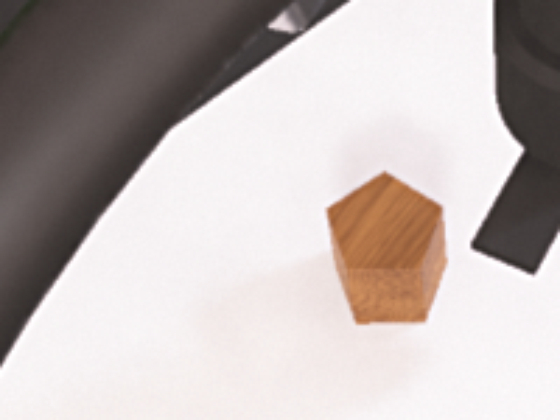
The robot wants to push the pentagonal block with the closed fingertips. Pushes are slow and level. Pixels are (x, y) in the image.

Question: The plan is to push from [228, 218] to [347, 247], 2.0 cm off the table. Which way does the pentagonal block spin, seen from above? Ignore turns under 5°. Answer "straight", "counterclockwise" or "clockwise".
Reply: straight
